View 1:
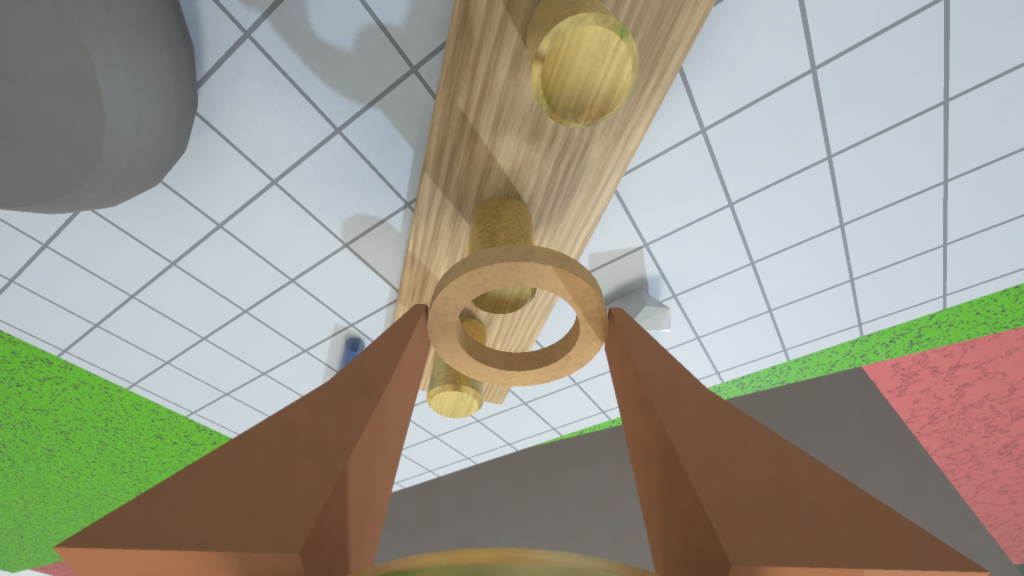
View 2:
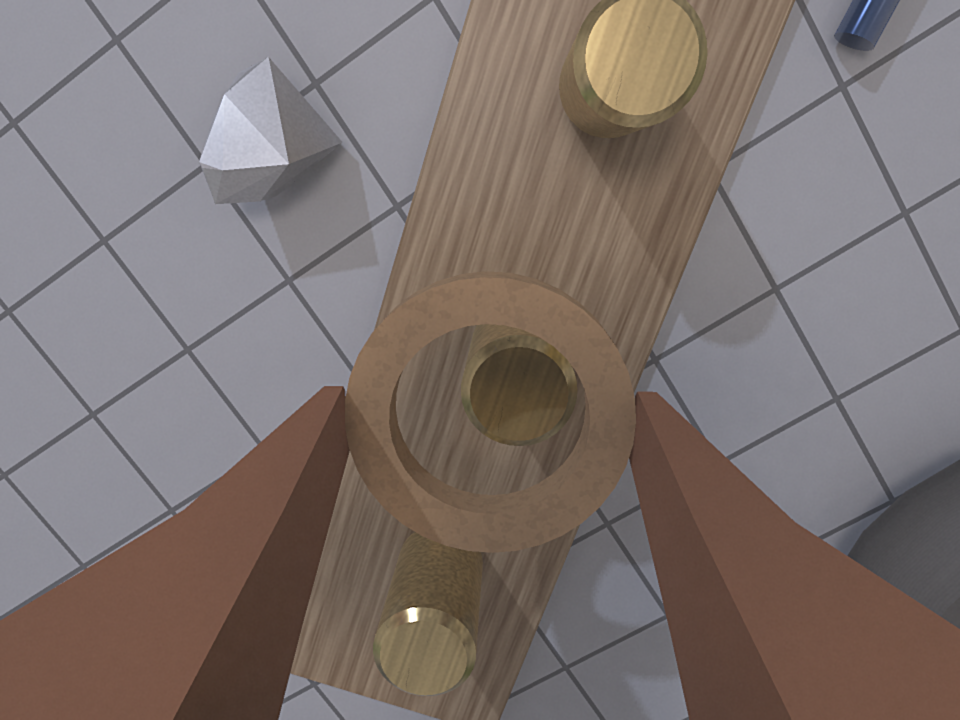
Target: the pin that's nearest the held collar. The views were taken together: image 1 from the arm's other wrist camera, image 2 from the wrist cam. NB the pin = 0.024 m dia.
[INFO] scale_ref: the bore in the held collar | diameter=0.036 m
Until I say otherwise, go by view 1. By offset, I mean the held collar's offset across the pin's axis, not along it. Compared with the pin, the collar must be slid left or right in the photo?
Left
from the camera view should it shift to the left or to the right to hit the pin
to the left
